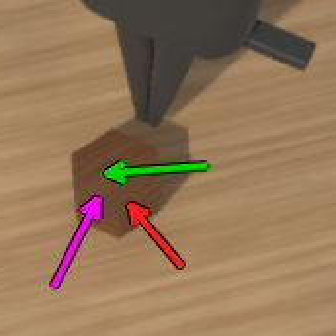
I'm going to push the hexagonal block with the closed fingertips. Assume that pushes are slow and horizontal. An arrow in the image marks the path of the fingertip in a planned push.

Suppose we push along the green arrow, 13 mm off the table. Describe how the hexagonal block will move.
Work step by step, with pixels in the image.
The push goes from (205, 165) to (107, 173).
In the image, it goes mostly left.
The center of mass is at (116, 184).
The push's line passes above the center of mass.
Pushing left, above the center of mass, turns it counterclockwise.
Answer: It slides, and turns counterclockwise by about 35° (seen from above).
